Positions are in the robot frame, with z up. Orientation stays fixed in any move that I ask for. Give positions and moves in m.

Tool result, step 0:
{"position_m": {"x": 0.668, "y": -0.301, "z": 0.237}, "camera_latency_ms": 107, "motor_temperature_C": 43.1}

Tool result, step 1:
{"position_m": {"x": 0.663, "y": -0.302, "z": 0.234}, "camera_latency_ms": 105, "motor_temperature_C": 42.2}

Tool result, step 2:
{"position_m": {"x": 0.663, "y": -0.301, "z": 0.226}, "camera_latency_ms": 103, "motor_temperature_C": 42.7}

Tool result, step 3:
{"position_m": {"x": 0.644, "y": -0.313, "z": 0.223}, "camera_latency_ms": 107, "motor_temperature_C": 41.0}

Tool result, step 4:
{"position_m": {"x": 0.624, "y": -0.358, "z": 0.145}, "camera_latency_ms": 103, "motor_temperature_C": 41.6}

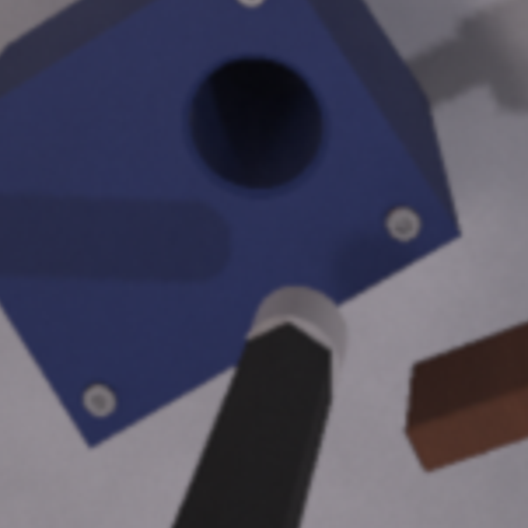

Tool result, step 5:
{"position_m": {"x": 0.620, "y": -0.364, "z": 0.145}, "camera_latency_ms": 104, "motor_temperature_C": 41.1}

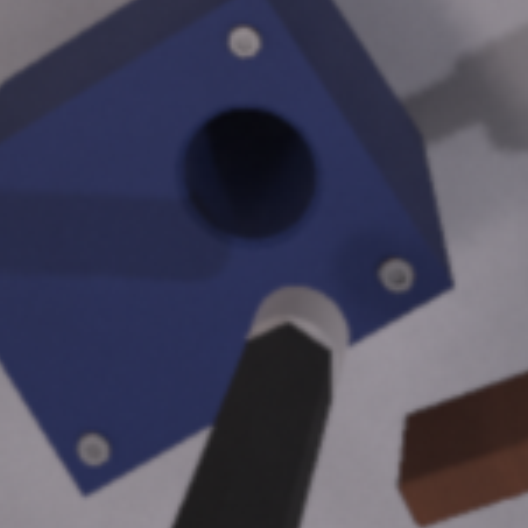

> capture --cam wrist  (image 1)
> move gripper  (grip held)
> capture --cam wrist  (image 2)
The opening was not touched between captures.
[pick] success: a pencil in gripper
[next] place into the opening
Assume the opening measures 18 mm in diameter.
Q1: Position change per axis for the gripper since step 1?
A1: {"x": -0.043, "y": -0.062, "z": -0.089}
